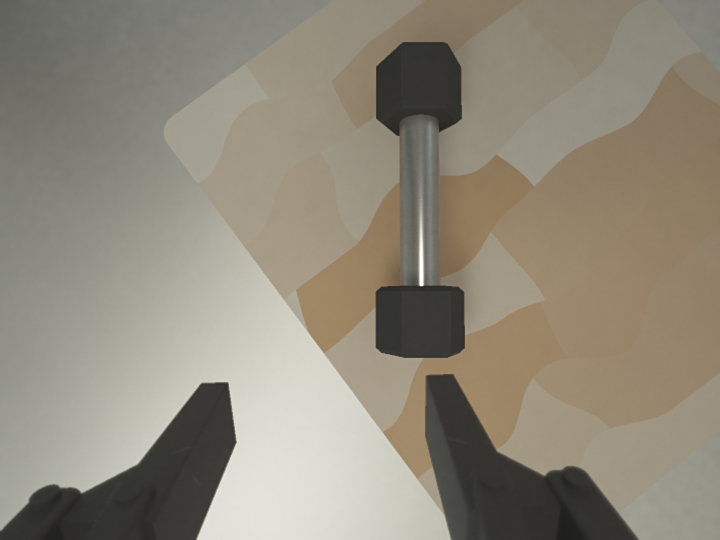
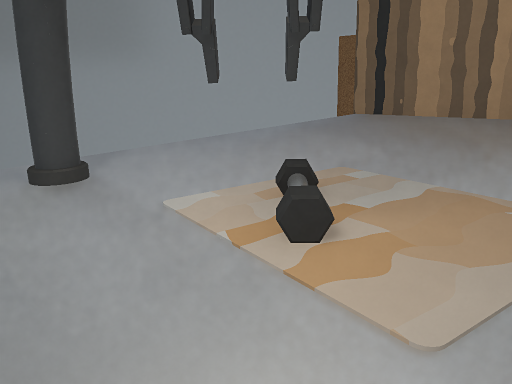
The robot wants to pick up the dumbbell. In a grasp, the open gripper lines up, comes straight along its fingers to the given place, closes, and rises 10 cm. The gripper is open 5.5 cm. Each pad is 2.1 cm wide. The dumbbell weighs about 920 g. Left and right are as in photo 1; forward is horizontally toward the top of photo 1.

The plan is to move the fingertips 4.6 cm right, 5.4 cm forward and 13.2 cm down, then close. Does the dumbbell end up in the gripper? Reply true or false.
true

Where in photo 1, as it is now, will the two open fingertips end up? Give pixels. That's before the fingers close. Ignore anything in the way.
(375, 264) and (464, 261)

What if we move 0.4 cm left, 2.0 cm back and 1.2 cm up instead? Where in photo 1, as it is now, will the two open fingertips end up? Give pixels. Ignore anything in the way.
(200, 508) and (416, 500)

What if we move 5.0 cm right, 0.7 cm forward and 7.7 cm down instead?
(389, 352) and (504, 348)
